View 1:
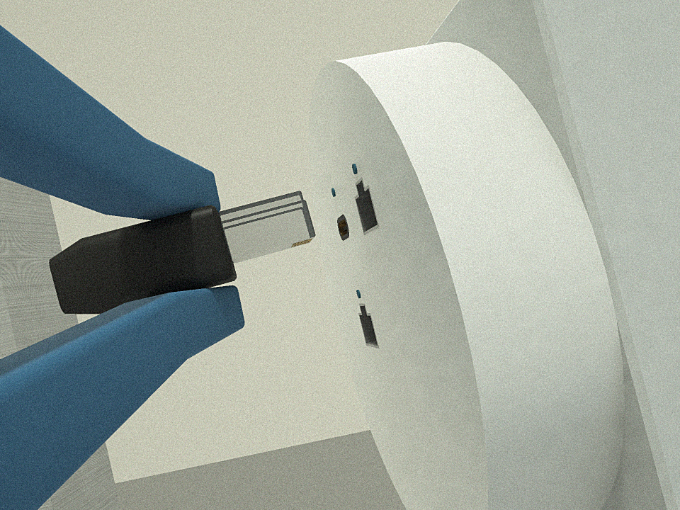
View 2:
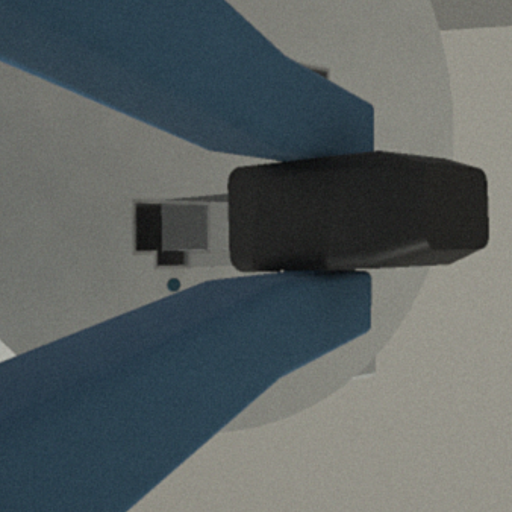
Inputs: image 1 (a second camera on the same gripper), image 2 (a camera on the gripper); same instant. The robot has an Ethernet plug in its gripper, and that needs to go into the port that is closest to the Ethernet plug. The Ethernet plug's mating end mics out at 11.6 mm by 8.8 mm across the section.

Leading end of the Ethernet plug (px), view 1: (308, 221)
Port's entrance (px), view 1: (366, 211)
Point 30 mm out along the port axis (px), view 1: (209, 246)
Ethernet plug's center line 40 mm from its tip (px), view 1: (83, 282)
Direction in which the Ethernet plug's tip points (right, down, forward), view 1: [0.95, -0.27, 0.14]
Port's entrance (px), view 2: (172, 227)
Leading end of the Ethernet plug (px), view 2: (197, 225)
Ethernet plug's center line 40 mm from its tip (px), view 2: (437, 208)
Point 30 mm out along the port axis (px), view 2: (316, 224)
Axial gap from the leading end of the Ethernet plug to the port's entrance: 12.0 mm
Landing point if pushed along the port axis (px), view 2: (145, 226)
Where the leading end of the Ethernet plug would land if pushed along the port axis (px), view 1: (371, 207)
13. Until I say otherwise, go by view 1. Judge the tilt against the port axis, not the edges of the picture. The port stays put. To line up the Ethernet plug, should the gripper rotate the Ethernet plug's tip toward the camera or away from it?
Rotate the tip 3° away from the camera.
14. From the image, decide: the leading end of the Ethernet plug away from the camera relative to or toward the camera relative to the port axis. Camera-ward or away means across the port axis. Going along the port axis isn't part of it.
Toward
